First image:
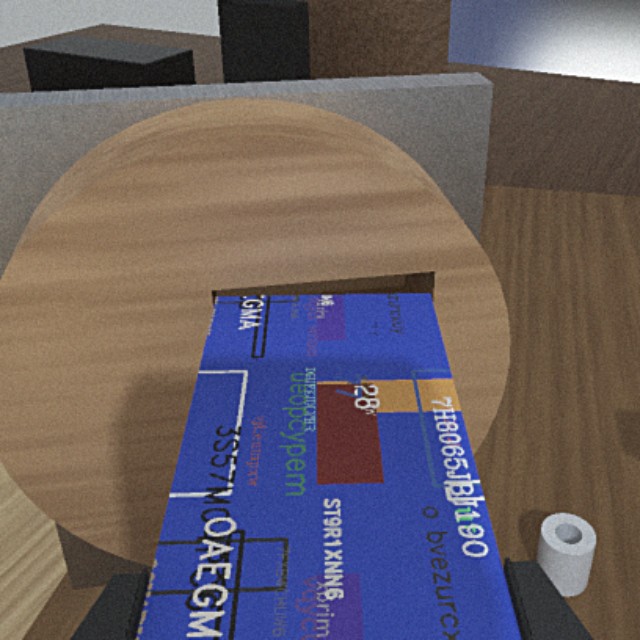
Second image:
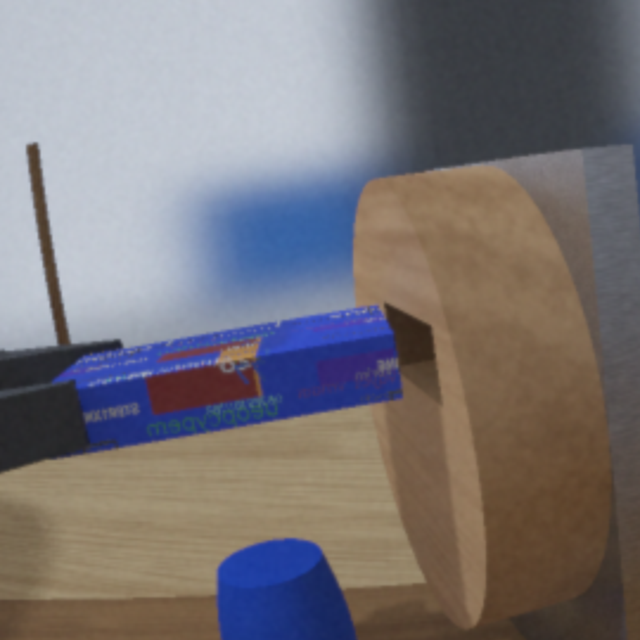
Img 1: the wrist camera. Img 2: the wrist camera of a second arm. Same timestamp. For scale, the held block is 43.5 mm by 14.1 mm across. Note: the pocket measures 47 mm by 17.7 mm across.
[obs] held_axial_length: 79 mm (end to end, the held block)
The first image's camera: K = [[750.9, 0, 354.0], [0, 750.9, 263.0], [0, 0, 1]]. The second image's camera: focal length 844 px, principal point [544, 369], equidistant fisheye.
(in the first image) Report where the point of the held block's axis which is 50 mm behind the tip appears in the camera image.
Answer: [326, 505]
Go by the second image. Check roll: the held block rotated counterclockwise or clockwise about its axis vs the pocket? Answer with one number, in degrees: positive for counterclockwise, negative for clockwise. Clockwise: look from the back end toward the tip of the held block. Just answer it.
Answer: 0
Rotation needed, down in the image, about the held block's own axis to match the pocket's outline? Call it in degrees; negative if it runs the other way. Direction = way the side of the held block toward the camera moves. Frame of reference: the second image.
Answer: 0
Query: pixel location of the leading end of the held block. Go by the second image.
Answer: [389, 346]
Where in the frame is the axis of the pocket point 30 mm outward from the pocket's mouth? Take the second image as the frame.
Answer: [284, 373]
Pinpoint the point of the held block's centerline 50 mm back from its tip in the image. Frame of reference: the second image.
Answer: [180, 383]
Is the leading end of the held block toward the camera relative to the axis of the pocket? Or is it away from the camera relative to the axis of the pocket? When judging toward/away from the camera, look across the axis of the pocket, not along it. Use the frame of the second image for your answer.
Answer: Away
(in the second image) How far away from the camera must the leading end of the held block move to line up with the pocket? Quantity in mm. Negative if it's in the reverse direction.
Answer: -1
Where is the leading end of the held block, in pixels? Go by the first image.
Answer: [324, 323]
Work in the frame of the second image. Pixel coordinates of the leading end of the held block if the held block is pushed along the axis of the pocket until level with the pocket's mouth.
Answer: [408, 343]
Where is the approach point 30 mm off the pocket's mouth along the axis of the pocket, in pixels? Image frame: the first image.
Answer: [350, 404]
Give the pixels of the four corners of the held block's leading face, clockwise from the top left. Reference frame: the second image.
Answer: [378, 304], [393, 333], [403, 398], [386, 357]
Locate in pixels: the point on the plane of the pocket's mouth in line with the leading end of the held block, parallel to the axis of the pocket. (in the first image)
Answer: [321, 312]
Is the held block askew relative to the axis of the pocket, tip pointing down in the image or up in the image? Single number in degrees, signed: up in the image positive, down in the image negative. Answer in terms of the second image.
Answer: -1
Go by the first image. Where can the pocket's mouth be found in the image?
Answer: [326, 316]
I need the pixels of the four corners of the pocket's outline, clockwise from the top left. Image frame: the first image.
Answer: [211, 290], [435, 271], [431, 340], [218, 361]
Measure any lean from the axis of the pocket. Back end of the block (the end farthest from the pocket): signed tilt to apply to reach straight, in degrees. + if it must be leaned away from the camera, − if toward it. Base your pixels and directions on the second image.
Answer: -7°
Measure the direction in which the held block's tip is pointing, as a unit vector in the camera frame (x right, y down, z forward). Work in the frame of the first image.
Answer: [-0.04, -0.47, 0.88]
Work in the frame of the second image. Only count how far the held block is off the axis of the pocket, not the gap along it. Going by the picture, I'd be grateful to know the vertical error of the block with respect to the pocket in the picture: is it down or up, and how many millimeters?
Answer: Up, 1 mm
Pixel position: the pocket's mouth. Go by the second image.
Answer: [410, 349]
